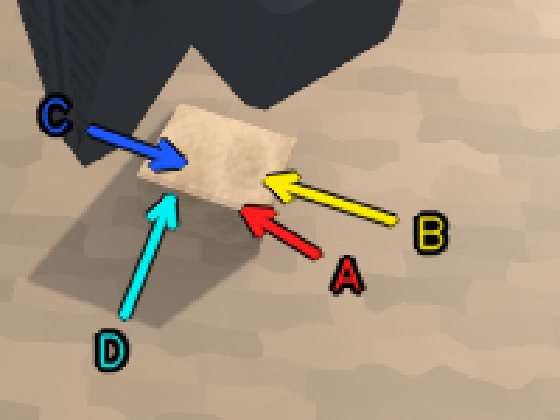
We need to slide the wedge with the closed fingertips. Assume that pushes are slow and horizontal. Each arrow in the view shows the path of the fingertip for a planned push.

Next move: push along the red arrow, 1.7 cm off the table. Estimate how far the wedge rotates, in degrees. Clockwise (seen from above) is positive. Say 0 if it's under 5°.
15
